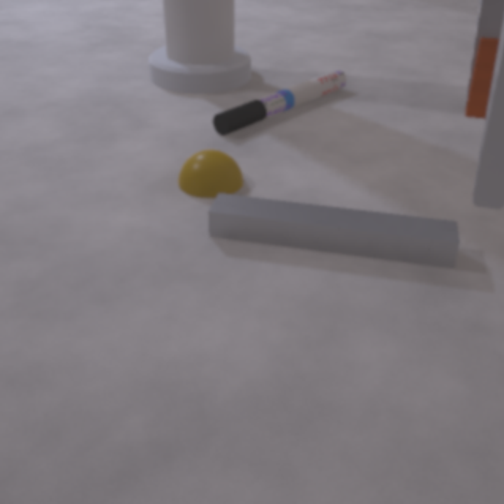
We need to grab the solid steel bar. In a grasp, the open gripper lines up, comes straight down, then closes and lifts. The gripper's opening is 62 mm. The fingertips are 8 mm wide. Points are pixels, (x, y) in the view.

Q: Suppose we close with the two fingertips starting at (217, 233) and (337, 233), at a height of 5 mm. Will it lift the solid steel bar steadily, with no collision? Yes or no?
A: No
